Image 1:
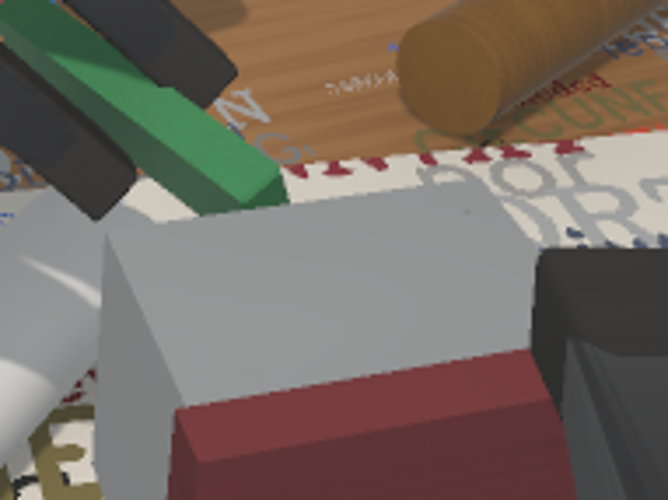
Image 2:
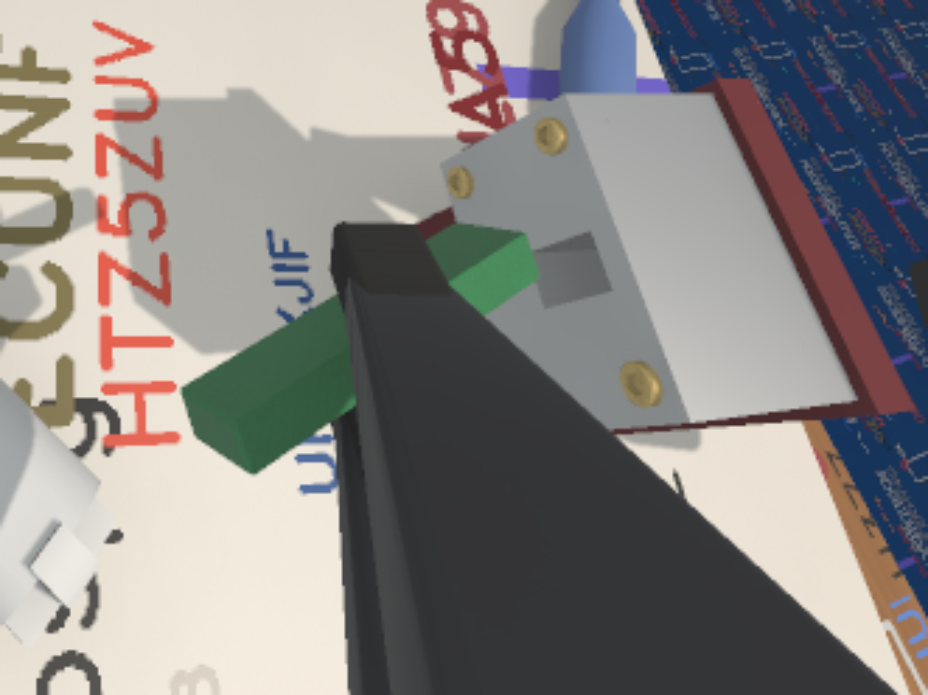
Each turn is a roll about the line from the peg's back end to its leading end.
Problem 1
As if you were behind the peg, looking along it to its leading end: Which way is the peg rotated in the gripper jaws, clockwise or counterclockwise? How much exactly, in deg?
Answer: Counterclockwise, 22°
